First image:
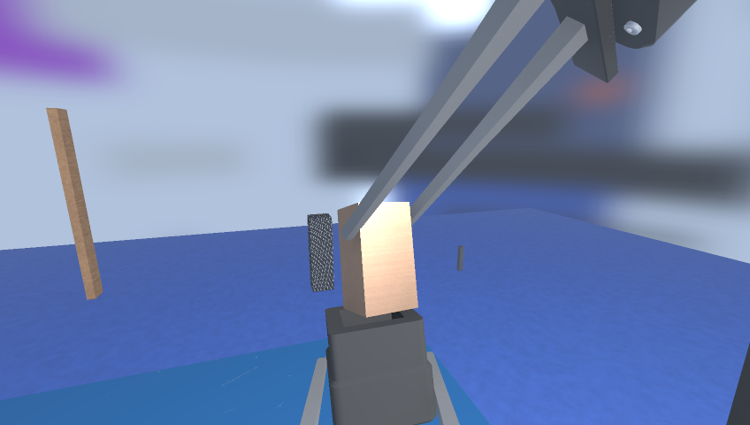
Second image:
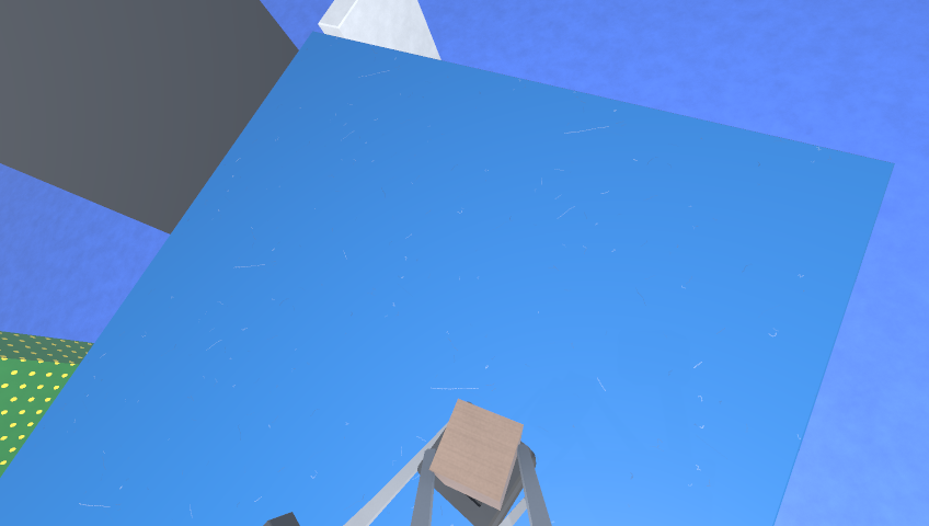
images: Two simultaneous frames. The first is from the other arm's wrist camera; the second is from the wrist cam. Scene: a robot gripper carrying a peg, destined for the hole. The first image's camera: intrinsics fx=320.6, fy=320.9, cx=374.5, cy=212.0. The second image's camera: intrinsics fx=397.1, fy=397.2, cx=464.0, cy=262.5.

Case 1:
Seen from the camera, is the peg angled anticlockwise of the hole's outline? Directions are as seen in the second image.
Yes
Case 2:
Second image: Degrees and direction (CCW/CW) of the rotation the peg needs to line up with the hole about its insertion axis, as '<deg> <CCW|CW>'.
15.9 CW
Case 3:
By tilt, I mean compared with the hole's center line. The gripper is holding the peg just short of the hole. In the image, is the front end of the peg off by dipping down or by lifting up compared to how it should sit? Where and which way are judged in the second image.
down
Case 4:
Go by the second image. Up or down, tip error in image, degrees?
Down 2.0°
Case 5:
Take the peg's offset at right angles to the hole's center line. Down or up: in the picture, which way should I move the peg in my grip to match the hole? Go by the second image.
up
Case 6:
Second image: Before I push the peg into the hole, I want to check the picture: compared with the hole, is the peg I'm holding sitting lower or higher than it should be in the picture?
lower
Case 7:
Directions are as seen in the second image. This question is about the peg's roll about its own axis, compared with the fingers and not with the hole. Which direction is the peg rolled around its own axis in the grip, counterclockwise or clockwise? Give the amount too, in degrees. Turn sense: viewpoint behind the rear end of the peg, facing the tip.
24.6° clockwise
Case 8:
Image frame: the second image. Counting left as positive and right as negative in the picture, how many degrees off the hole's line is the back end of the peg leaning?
-4.6°
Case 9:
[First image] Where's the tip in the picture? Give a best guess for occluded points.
(379, 307)
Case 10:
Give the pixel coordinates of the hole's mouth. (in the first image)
(369, 313)
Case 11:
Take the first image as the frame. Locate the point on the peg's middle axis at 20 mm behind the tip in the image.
(376, 261)
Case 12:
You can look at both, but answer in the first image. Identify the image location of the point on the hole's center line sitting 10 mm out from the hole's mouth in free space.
(367, 290)
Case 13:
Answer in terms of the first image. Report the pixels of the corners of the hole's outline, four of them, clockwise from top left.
(339, 310), (390, 302), (404, 317), (344, 327)
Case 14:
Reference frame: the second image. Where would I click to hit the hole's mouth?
(474, 460)
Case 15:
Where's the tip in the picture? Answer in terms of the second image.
(482, 466)
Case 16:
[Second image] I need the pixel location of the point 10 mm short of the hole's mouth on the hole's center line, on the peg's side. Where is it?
(470, 457)
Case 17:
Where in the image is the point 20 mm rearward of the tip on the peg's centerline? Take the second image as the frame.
(480, 458)
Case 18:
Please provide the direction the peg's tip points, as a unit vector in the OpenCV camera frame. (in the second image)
[0.08, 0.57, 0.82]
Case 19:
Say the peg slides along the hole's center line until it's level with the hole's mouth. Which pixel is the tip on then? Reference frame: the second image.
(483, 467)
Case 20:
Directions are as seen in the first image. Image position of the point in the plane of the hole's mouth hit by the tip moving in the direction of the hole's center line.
(379, 311)
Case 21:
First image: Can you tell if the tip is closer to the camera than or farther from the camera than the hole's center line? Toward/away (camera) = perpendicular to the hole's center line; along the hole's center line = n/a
farther
